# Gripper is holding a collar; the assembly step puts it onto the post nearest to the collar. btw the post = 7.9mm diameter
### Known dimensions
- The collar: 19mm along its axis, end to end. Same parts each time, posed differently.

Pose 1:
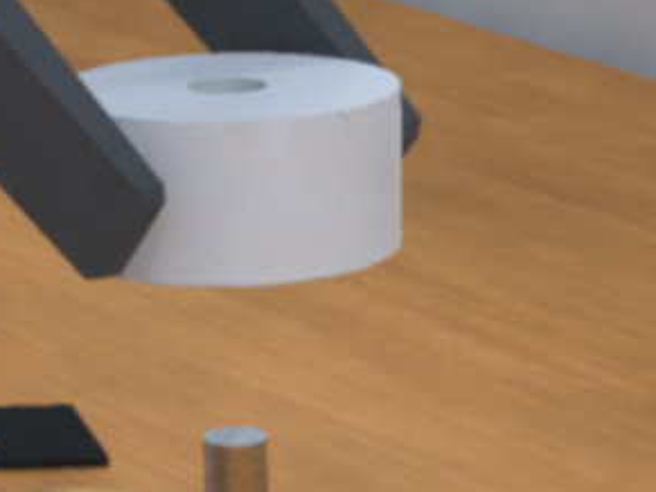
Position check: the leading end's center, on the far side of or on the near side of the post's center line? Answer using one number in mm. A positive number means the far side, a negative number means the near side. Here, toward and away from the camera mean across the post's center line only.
0.0
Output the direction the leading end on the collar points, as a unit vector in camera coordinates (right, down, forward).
[0.03, 0.97, 0.24]
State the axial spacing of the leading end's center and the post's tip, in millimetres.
24.5

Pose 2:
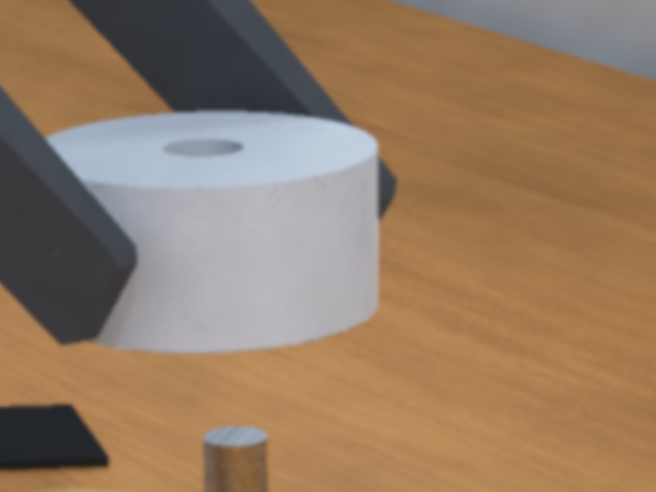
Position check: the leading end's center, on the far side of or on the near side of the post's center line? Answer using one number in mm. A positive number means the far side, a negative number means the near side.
-3.1
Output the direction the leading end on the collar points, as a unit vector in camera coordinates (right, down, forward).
[0.03, 0.97, 0.24]
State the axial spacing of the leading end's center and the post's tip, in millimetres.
17.6

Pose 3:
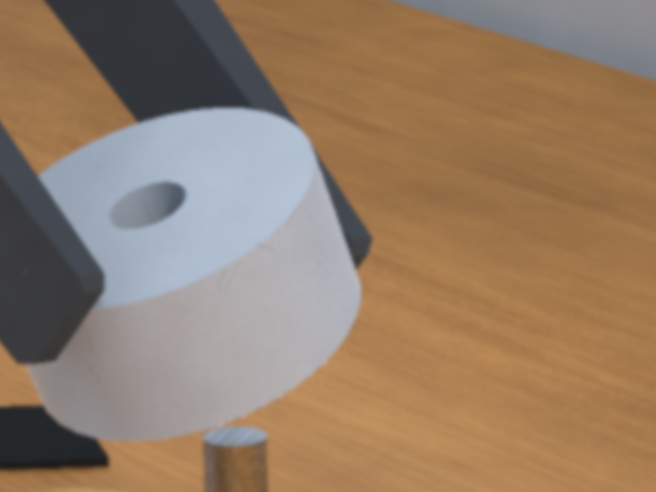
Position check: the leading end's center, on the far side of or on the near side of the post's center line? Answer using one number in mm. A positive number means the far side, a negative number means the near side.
0.0
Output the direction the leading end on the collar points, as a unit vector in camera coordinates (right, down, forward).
[0.31, 0.81, 0.49]
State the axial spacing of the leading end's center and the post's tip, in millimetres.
13.0

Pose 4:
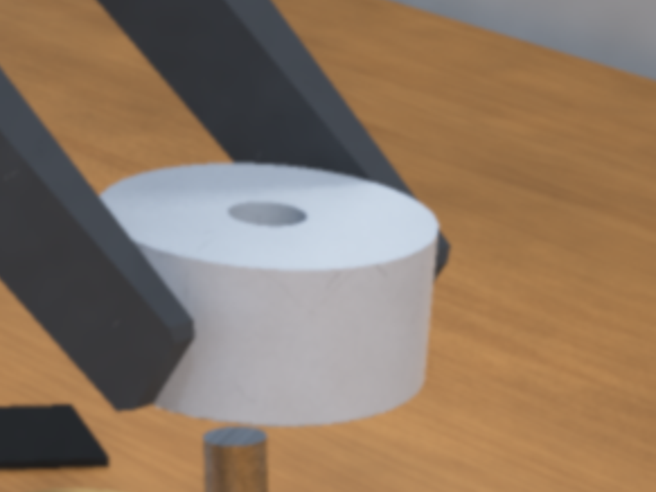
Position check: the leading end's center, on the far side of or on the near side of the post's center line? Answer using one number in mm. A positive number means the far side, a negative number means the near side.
2.7
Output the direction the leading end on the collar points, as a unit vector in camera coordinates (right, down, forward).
[-0.06, 0.95, 0.31]
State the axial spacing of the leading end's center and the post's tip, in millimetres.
8.4

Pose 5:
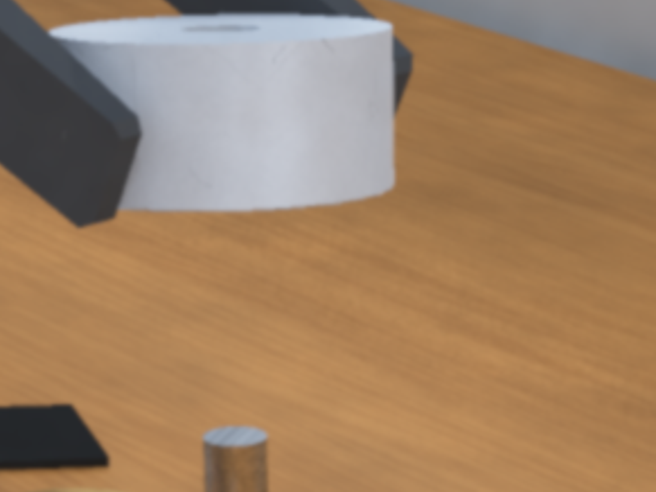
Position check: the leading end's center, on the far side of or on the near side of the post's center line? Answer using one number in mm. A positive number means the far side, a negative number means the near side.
3.5
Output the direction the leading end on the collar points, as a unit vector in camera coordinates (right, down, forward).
[0.02, 0.99, 0.15]
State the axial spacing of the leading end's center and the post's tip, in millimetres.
30.5

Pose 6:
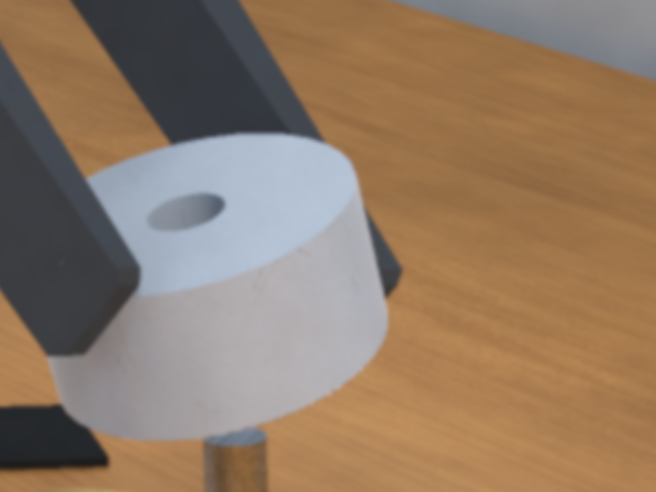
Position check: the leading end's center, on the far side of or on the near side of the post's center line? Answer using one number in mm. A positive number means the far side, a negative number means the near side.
0.4
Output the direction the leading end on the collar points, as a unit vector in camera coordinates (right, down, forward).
[0.23, 0.88, 0.42]
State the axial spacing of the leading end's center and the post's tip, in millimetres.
10.6
